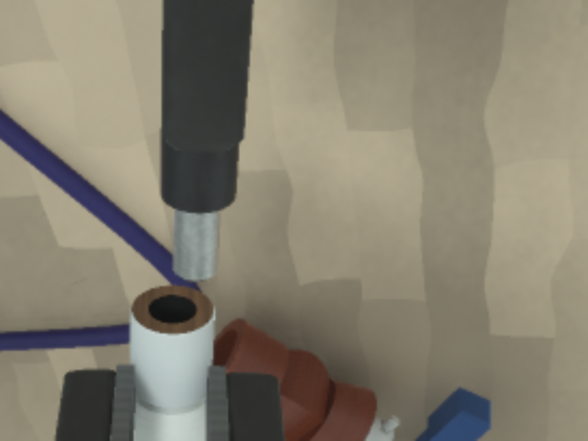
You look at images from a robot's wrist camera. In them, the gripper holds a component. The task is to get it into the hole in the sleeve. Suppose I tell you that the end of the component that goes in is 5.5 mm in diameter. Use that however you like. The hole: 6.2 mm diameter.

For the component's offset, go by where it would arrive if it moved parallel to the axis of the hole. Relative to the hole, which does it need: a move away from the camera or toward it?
away
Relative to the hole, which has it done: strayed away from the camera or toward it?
toward
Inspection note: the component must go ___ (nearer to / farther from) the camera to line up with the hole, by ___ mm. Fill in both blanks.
Farther from, 0.9 mm
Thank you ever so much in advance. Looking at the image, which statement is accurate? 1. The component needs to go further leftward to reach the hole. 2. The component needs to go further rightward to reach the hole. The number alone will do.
1
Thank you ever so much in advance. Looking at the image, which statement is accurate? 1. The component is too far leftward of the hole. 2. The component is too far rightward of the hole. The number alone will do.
2
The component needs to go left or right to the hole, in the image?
Left
